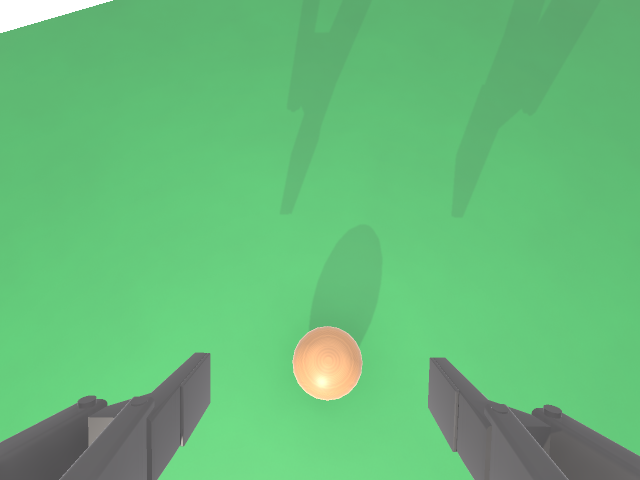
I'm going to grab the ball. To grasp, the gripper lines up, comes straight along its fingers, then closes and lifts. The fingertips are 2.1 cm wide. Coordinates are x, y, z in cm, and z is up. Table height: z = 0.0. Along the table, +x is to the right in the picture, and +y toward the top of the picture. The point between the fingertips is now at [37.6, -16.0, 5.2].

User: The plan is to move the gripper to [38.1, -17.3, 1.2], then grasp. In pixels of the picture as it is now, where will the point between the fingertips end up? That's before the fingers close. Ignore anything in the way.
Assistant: [329, 406]

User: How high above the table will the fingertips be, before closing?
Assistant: 1.2 cm

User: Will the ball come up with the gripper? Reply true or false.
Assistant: false

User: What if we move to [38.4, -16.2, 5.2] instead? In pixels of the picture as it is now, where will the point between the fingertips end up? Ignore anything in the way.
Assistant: [337, 383]

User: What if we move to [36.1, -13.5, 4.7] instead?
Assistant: [286, 320]

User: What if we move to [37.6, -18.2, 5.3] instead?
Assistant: [319, 439]

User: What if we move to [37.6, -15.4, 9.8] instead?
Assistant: [319, 358]

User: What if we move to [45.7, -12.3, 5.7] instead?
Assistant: [501, 289]

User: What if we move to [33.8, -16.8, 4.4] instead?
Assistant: [232, 399]
